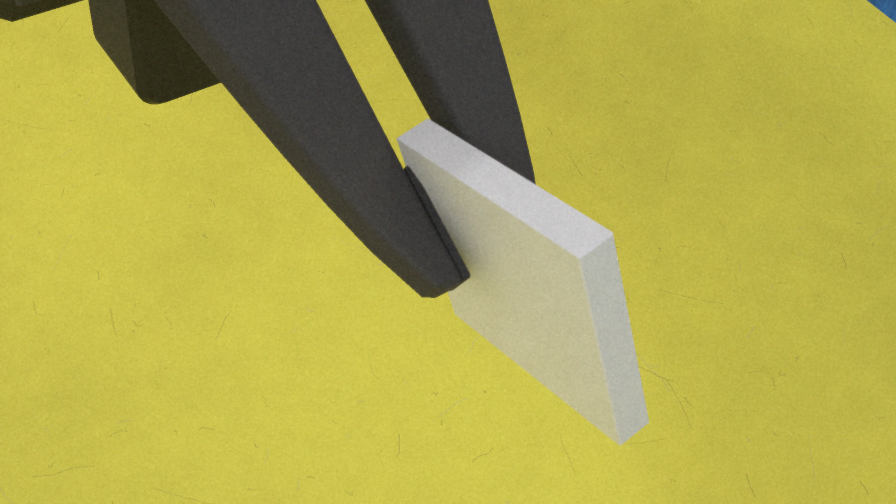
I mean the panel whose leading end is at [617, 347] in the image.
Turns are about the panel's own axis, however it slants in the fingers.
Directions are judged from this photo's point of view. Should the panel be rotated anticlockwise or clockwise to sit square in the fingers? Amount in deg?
11° clockwise
